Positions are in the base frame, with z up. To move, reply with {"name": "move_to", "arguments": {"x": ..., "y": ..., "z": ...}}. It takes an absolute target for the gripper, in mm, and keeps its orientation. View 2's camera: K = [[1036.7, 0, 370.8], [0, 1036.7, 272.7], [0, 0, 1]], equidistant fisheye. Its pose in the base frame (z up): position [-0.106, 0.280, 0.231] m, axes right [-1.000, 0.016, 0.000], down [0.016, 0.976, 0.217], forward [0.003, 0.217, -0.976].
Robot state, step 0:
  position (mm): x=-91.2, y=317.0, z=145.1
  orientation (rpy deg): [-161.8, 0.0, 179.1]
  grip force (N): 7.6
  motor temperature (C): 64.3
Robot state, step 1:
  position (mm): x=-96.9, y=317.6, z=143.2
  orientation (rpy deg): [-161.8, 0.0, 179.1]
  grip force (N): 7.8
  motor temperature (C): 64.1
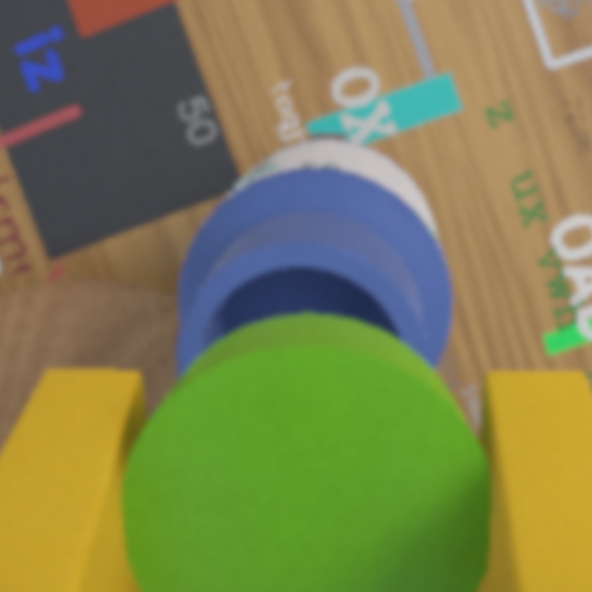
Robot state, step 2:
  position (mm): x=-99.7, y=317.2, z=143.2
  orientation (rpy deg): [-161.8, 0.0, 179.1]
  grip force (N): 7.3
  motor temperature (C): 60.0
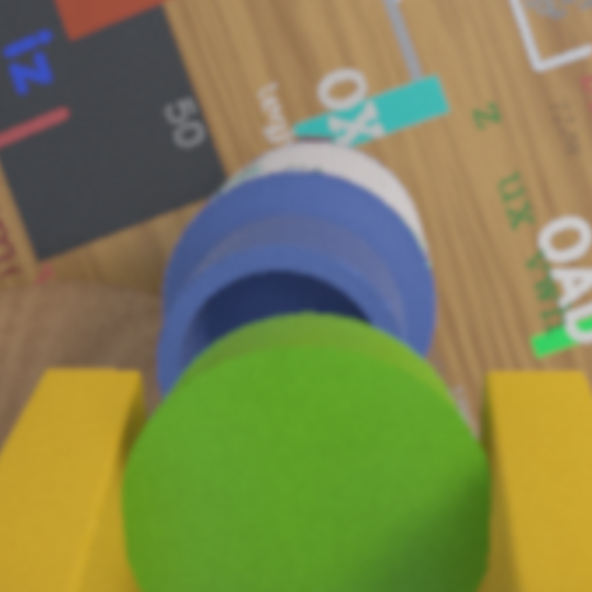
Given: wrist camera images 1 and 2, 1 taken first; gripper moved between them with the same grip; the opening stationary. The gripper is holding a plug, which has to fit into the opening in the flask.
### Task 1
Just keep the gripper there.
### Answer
{"name": "move_to", "arguments": {"x": -99.7, "y": 317.2, "z": 143.2}}

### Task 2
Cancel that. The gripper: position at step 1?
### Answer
x=-96.9, y=317.6, z=143.2
